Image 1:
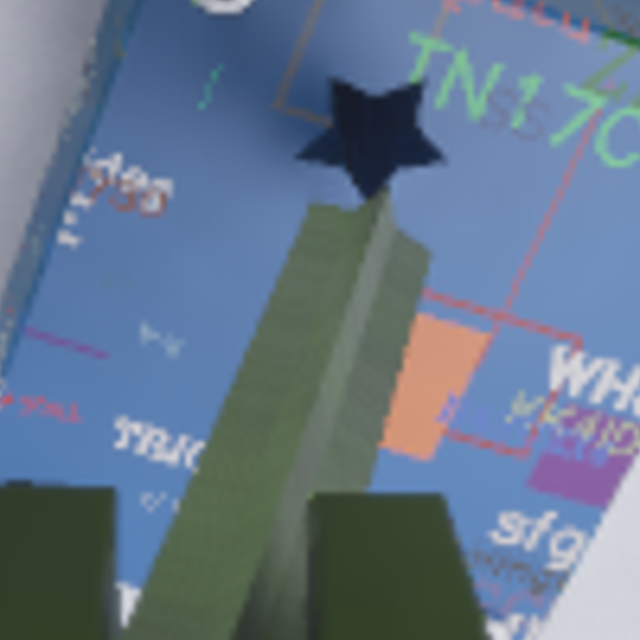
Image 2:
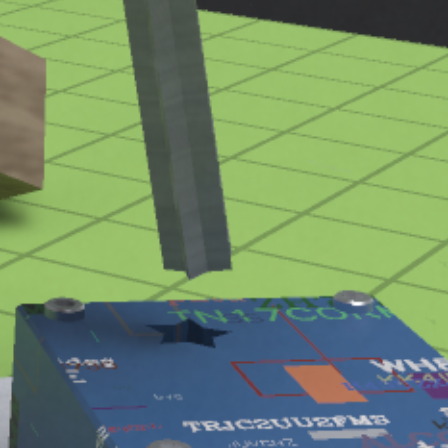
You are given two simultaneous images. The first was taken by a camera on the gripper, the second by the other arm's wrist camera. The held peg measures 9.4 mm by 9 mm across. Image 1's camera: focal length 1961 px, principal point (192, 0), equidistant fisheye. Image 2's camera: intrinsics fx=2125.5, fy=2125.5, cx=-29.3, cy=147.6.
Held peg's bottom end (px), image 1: (364, 244)
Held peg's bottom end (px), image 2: (201, 265)
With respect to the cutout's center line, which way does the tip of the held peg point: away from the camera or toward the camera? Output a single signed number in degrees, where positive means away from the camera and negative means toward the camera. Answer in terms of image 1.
+6
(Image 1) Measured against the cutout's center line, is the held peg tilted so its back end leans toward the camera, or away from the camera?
Toward
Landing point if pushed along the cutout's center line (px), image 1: (354, 177)
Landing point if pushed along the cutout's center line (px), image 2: (195, 342)
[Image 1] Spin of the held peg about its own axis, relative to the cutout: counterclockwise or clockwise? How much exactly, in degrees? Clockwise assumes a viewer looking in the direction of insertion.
Counterclockwise, 19°
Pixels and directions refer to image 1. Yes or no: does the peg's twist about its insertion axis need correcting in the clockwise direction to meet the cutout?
Yes
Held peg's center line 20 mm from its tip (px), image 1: (319, 373)
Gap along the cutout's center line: 0.0108 m
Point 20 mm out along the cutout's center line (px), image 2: (199, 190)
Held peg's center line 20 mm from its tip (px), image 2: (180, 121)
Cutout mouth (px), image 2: (188, 333)
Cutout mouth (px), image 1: (373, 137)
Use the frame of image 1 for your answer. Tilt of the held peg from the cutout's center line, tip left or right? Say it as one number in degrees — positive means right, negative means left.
+11
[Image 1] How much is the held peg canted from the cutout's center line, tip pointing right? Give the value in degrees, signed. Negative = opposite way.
+11
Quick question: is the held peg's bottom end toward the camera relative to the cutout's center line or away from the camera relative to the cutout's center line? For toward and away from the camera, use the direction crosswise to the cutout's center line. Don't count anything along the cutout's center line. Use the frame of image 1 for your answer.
Away
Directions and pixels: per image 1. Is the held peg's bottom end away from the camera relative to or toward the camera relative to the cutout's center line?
Away
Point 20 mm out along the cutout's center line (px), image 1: (396, 262)
